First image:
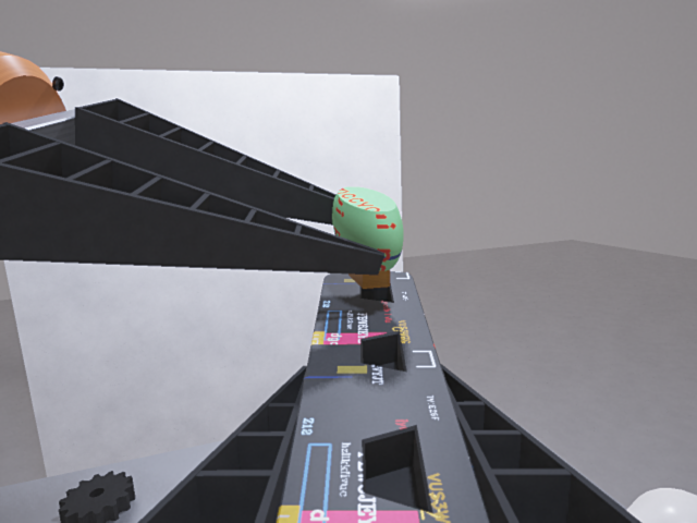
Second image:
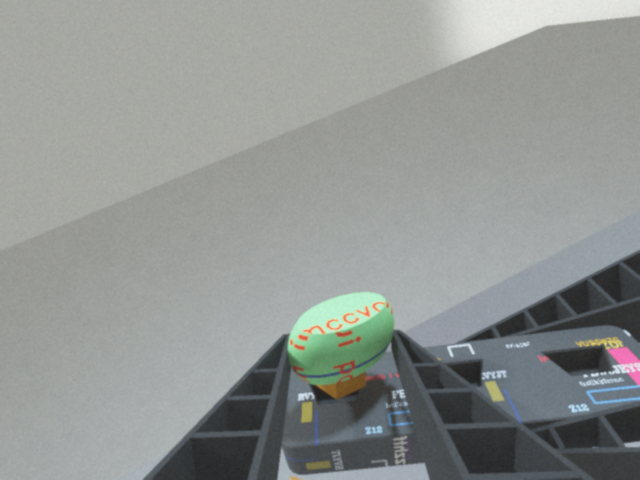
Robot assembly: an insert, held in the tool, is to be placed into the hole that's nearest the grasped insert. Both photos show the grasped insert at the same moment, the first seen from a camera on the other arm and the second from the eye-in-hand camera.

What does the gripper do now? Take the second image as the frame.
Tilt the insert's back end 6° to the left, pivoting on its tip. Turn it 27° clockwise, as seen from its back end. Shift the insert 3.1 mm to the left and 4.1 mm further from the camera. Then push it straight in.
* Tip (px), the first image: (366, 279)
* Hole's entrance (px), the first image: (375, 290)
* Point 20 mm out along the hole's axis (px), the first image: (375, 242)
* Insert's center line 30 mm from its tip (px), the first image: (365, 205)
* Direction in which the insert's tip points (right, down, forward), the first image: [0.03, 0.90, 0.44]
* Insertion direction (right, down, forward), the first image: [0.02, 0.94, 0.34]
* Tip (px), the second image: (344, 383)
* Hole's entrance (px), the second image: (336, 388)
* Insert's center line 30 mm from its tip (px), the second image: (342, 318)
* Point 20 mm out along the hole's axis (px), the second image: (328, 349)
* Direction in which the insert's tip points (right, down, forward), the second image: [0.05, 0.88, 0.47]
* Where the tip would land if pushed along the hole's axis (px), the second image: (346, 395)
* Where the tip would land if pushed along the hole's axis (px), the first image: (366, 294)
